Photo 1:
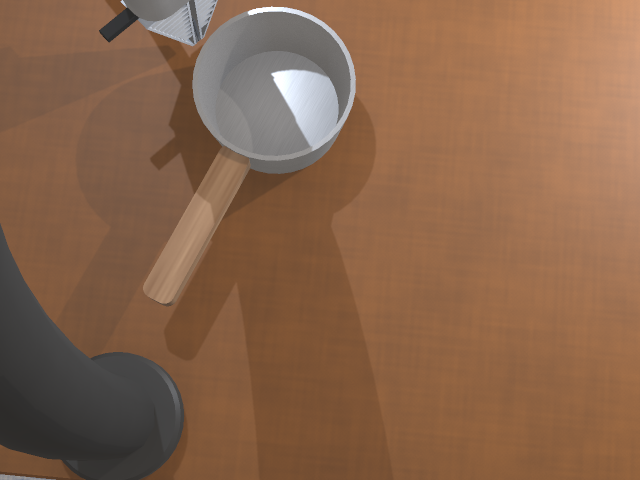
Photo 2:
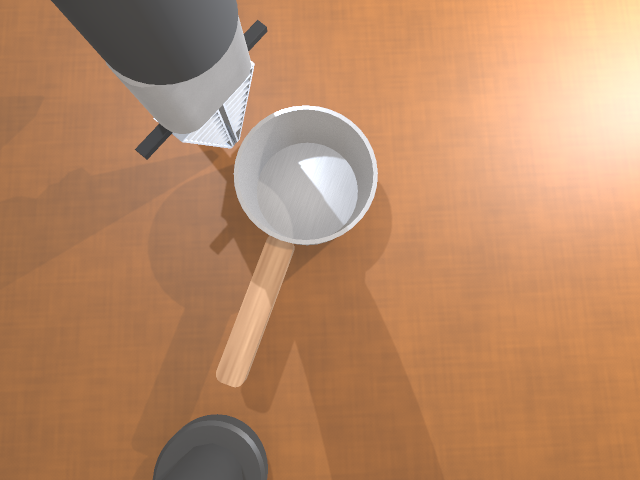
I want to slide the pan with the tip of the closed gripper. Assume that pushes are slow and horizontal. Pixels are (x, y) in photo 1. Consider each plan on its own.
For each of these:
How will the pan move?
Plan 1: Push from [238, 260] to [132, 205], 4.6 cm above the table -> It slides, and turns clockwise by about 30° (seen from above).
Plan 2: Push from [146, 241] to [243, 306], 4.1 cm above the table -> It slides, and turns counterclockwise by about 30° (seen from above).
